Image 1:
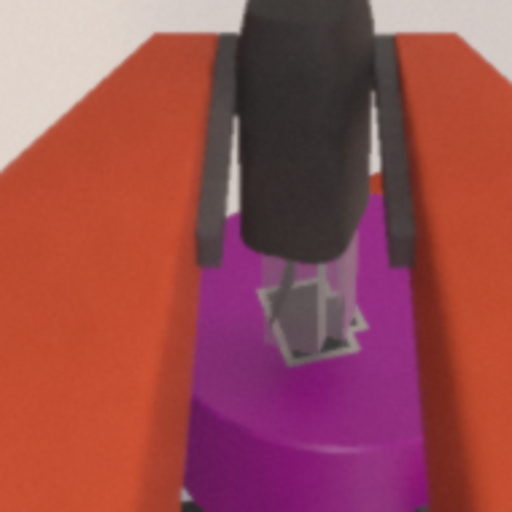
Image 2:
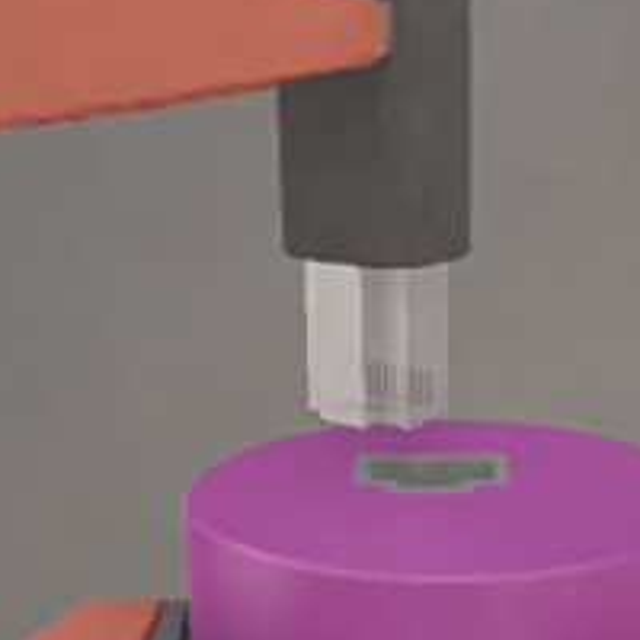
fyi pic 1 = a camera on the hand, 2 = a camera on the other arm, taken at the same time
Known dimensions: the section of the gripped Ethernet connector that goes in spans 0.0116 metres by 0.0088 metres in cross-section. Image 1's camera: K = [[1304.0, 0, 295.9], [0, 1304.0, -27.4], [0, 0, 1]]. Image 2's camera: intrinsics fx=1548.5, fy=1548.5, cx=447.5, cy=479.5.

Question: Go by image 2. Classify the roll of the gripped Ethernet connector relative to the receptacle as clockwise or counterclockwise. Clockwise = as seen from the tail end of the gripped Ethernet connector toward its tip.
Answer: Clockwise

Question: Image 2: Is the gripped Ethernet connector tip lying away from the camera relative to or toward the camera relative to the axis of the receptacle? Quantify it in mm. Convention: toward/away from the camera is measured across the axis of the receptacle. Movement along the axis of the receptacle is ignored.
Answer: Away, 2 mm

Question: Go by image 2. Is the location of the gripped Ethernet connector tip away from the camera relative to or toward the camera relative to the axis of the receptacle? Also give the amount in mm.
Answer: Away, 2 mm
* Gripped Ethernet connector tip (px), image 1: [305, 318]
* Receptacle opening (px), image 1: [307, 319]
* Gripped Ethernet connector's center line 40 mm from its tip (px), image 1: [306, 31]
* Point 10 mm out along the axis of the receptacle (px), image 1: [307, 257]
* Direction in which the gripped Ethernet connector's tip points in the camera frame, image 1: [0.00, 0.89, 0.46]
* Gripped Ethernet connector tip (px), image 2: [378, 413]
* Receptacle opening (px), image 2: [430, 469]
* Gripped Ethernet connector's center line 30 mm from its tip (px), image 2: [374, 87]
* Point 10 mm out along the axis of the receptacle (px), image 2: [430, 366]
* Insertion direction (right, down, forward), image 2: [0.00, 0.96, 0.29]
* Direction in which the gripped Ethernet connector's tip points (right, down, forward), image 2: [0.00, 0.96, 0.29]
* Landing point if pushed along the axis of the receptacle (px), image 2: [379, 464]
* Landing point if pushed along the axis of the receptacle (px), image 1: [305, 349]
